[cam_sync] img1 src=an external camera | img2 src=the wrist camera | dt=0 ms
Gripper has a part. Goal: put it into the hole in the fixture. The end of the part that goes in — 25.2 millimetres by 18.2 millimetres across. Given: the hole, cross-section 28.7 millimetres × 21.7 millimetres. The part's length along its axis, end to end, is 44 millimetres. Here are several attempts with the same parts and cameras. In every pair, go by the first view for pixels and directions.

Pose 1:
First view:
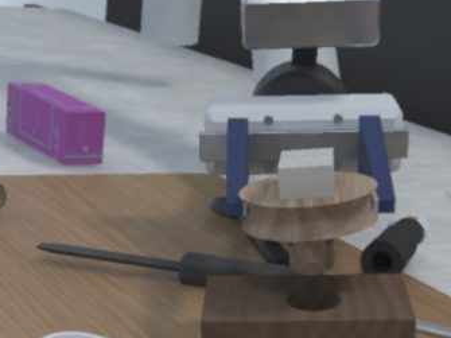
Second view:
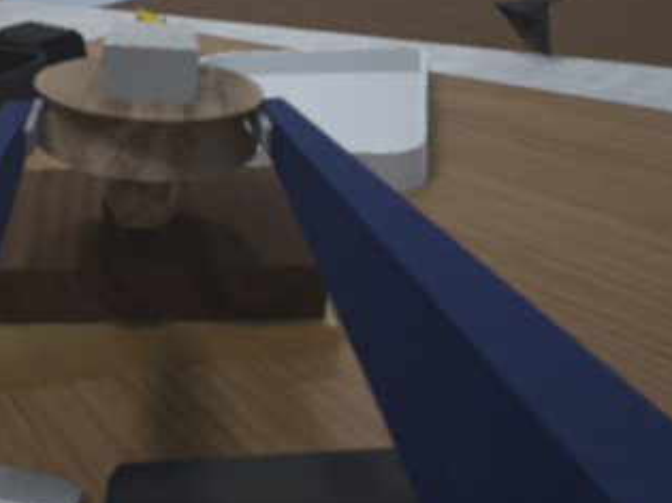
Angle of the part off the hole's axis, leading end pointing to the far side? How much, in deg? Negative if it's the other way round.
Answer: 1
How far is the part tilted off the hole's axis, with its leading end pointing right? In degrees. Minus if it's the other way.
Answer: 3
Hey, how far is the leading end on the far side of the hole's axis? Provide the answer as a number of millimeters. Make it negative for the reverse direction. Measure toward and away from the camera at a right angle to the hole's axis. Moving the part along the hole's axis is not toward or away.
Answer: 17.7
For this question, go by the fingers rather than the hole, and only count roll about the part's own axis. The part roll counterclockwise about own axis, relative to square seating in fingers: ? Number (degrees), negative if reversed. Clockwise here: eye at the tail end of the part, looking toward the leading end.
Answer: -3
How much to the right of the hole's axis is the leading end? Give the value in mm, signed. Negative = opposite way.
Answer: -0.5
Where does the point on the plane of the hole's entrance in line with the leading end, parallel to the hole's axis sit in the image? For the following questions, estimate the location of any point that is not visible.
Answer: (312, 286)

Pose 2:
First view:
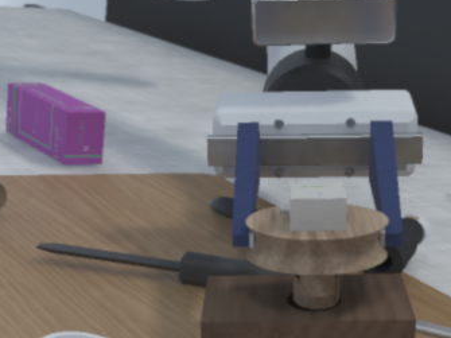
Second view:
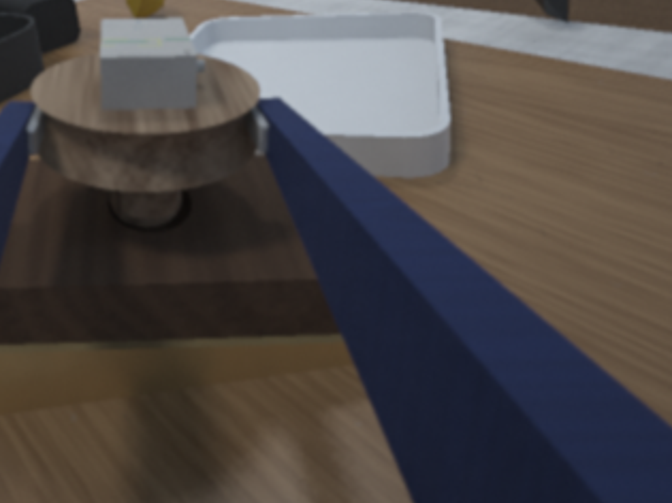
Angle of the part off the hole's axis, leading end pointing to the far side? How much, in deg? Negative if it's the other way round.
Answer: 0
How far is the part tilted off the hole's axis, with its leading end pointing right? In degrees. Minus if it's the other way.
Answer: 0
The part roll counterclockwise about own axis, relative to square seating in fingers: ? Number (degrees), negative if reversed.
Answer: 1
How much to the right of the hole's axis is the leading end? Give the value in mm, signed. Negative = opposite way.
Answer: 1.1
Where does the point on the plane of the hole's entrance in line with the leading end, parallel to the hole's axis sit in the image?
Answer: (316, 299)

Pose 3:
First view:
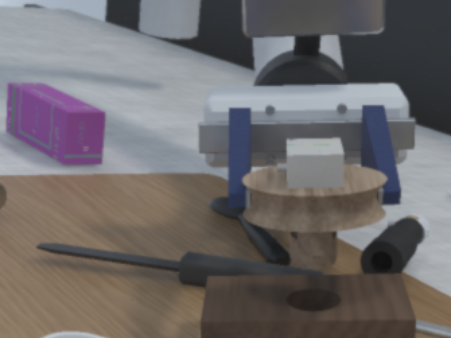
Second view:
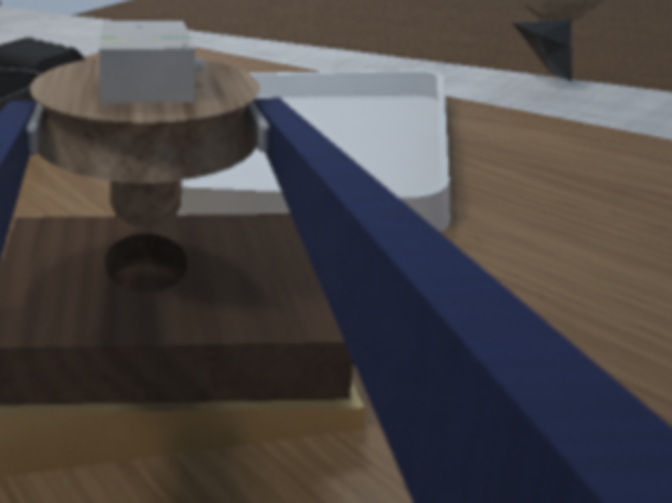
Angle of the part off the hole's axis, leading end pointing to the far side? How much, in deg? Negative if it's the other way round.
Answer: 0
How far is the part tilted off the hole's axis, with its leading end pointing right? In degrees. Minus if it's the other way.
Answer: 0
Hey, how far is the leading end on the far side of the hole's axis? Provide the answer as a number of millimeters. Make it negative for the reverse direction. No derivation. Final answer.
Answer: 0.0
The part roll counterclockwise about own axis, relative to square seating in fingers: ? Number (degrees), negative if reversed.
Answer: 0
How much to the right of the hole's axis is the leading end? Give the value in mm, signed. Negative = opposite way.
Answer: 0.0
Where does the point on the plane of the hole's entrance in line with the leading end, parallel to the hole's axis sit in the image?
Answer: (313, 299)

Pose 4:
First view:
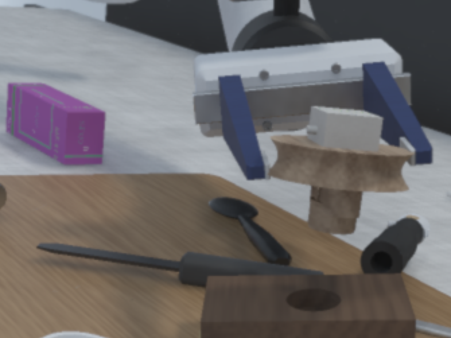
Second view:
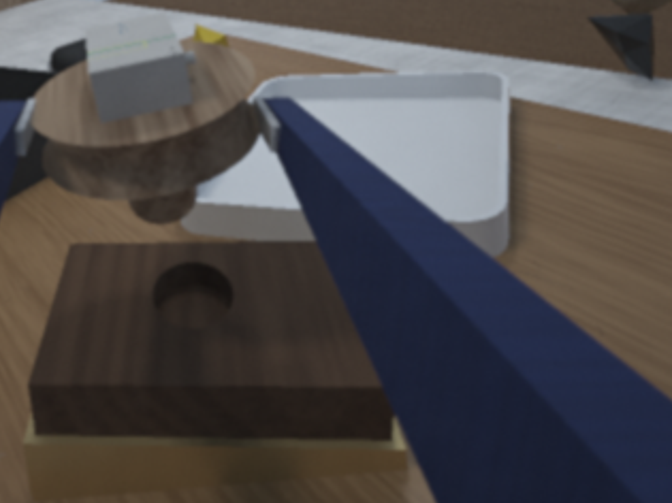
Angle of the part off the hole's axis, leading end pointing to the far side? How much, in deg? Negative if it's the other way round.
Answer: -6
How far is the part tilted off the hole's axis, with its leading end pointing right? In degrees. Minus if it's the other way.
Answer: -7
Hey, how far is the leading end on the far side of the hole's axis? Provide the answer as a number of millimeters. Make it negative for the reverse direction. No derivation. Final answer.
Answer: -0.3
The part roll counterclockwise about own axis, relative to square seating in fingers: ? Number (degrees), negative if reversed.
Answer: 5
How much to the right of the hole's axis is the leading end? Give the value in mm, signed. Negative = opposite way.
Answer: 6.6
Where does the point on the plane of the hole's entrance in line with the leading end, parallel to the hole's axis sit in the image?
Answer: (330, 300)

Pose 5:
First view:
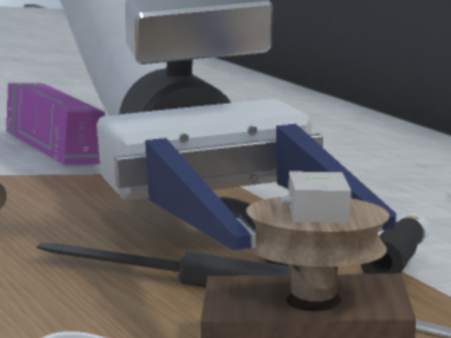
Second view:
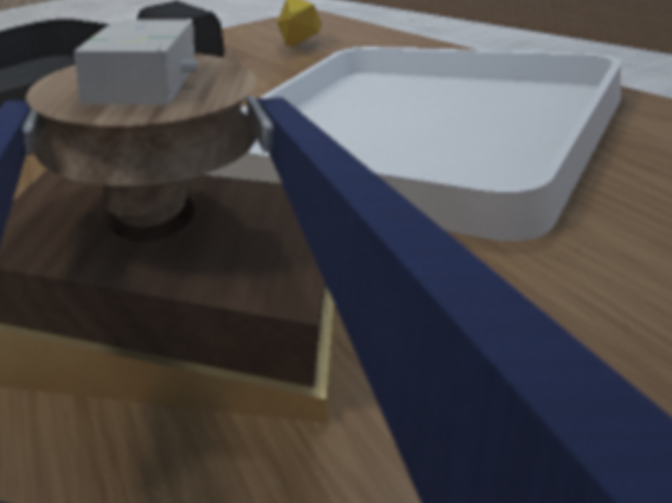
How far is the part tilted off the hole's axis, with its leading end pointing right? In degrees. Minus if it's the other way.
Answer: -3
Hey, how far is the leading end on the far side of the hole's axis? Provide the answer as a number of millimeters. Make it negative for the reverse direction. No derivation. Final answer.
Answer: 0.8
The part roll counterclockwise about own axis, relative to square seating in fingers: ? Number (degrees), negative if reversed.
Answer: -16
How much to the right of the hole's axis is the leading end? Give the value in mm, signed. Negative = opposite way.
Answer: -0.1
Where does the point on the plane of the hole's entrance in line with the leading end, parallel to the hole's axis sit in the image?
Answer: (313, 299)
